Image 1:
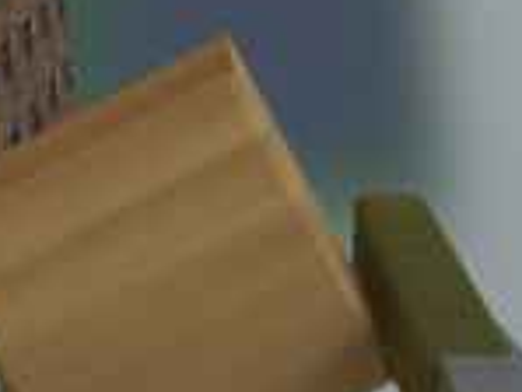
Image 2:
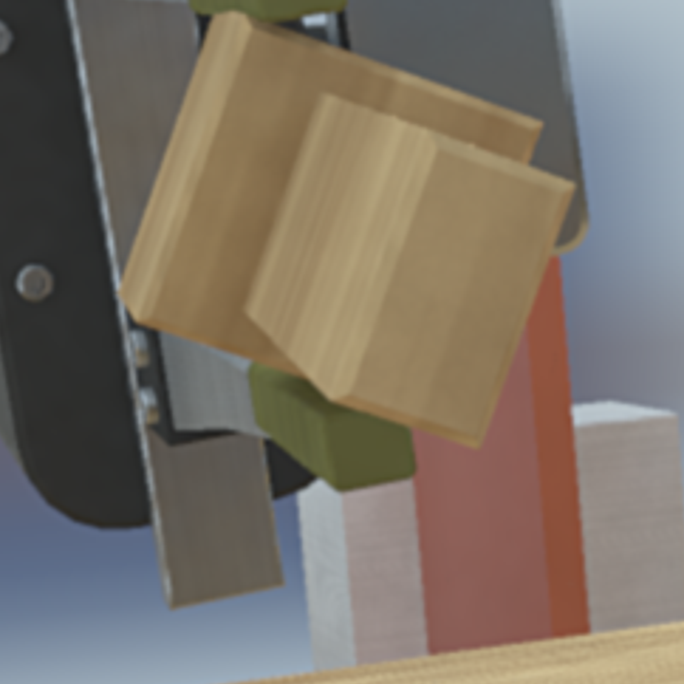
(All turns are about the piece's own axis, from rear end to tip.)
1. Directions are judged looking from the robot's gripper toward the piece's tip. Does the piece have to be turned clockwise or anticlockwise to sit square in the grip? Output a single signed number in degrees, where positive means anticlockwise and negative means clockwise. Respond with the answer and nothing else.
-28.5

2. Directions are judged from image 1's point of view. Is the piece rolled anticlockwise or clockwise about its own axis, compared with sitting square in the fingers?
anticlockwise

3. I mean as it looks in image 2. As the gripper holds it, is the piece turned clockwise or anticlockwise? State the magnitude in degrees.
clockwise, 28.5°
